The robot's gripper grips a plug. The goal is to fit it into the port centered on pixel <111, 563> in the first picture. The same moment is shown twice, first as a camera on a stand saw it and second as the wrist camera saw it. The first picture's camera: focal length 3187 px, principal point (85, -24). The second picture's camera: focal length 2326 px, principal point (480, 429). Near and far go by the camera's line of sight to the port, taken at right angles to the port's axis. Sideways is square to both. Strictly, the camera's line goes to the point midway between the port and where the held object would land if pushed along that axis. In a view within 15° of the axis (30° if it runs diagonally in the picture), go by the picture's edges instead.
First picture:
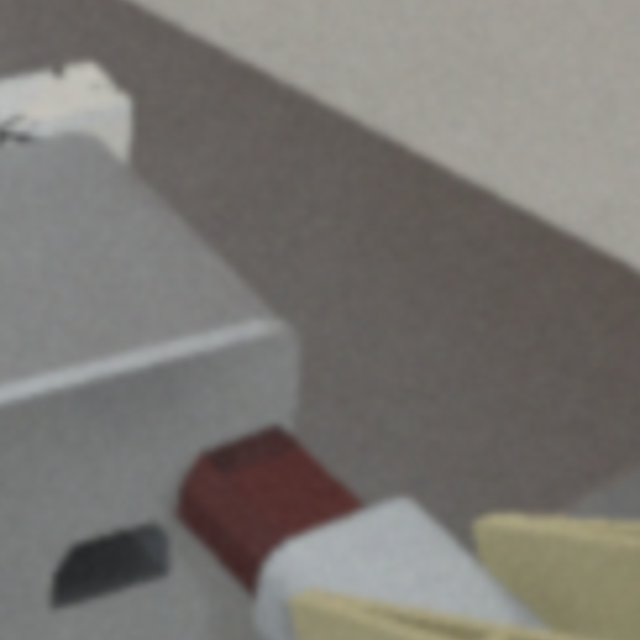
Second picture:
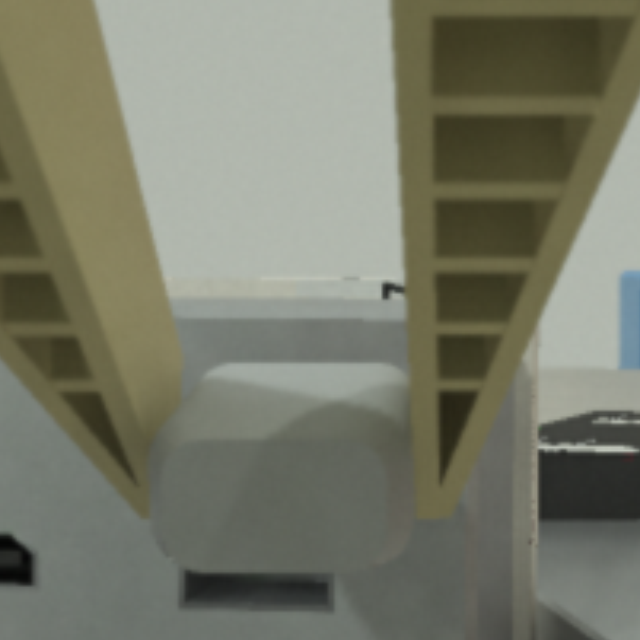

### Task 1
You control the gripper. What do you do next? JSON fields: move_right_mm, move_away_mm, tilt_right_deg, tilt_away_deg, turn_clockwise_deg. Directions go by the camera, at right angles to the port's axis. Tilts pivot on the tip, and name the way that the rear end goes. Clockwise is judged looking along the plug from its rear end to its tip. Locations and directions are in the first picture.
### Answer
{"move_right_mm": -14.6, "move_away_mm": 8.3, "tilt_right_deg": -3, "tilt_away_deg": -7, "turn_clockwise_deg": 0}
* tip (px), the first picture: (234, 465)
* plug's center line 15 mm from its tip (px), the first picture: (332, 562)
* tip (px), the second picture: (317, 402)
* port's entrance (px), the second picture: (256, 563)
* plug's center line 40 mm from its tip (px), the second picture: (284, 482)
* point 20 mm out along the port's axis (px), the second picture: (209, 595)
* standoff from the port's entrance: 0.9 cm
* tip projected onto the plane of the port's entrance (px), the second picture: (333, 396)
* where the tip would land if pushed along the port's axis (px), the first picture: (186, 414)
